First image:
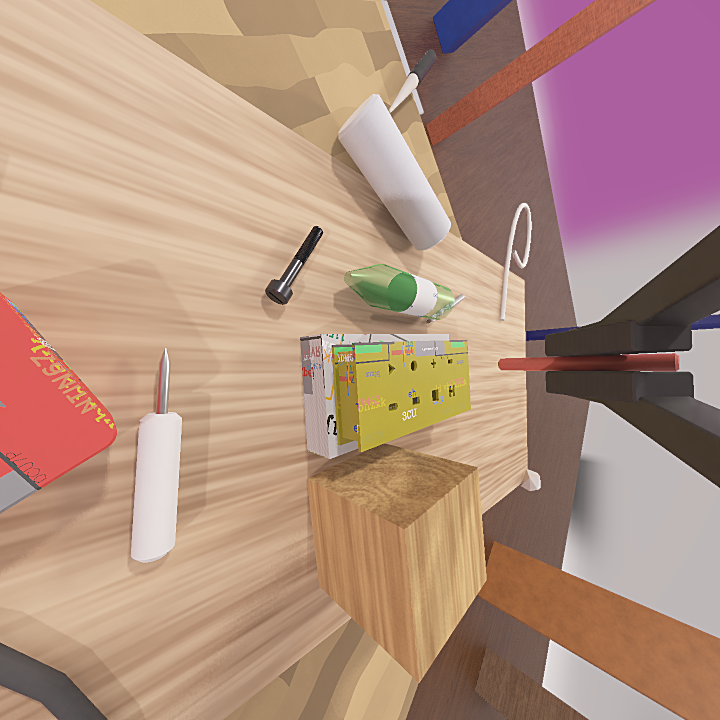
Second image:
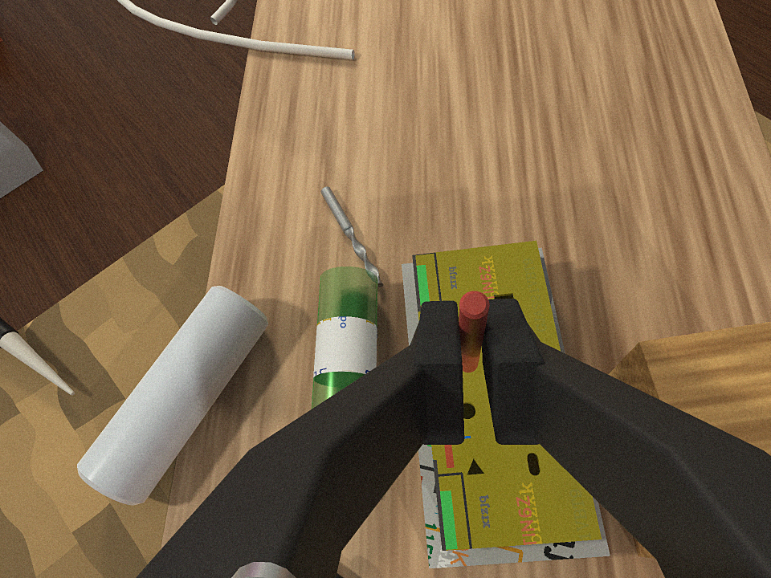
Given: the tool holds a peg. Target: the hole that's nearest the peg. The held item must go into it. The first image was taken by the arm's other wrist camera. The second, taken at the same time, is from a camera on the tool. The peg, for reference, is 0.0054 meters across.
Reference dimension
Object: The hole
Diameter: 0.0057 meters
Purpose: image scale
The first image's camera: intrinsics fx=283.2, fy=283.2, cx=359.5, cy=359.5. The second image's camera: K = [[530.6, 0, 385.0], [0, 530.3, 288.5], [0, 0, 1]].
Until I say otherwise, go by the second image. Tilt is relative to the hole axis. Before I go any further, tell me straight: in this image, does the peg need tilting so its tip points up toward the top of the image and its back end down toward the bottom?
No
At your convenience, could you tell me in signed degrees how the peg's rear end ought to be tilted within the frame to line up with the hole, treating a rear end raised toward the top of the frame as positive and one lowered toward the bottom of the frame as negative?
+5°
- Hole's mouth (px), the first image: [414, 365]
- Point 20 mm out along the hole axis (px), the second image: [468, 396]
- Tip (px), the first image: [500, 364]
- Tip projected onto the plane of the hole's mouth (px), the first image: [418, 365]
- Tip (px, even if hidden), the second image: [468, 363]
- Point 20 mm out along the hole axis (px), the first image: [448, 365]
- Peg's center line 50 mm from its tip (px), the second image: [474, 306]
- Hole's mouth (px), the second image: [467, 410]
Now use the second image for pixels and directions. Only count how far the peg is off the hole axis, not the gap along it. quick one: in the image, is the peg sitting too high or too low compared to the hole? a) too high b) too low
a
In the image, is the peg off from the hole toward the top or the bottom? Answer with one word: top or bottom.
top
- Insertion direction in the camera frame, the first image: [-0.68, 0.02, 0.73]
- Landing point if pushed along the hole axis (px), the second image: [465, 399]
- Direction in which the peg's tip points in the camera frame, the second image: [0.12, 0.34, 0.93]
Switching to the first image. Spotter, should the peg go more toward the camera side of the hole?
Yes
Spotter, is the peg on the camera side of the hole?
No
